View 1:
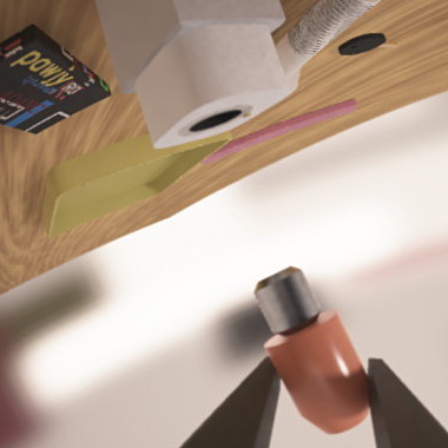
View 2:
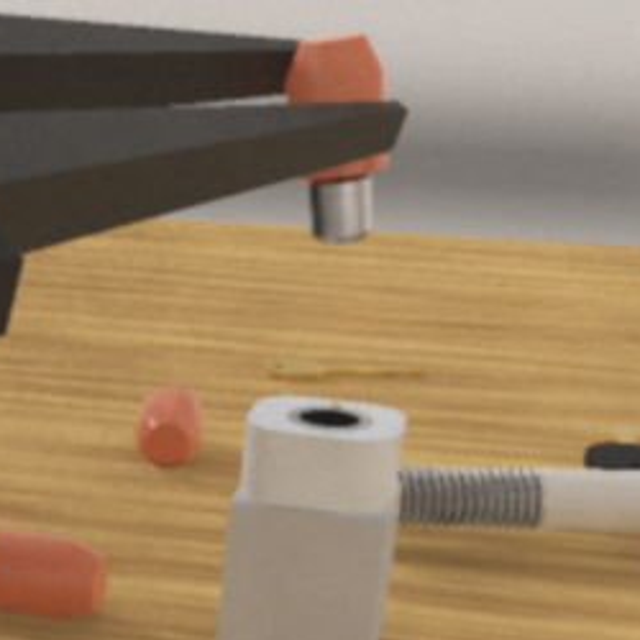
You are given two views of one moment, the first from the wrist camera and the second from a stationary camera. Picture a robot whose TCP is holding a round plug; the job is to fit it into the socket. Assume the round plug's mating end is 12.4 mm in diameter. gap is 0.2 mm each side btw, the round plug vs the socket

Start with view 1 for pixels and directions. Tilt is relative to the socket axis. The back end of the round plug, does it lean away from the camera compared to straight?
No

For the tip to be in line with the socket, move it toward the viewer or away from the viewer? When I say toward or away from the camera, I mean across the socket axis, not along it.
Away

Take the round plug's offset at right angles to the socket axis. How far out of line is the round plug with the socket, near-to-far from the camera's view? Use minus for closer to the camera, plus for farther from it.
-1.4 mm

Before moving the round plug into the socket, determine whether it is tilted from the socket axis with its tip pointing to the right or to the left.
Left

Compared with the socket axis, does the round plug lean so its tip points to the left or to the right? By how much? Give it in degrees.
5° left
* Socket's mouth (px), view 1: (215, 120)
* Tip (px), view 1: (274, 273)
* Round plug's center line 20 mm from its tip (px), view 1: (311, 350)
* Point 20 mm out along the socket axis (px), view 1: (243, 201)
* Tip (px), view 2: (342, 240)
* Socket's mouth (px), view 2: (329, 418)
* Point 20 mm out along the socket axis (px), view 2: (340, 325)
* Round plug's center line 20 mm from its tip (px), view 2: (337, 139)
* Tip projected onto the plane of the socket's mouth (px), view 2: (321, 417)
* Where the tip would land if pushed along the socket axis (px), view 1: (219, 118)
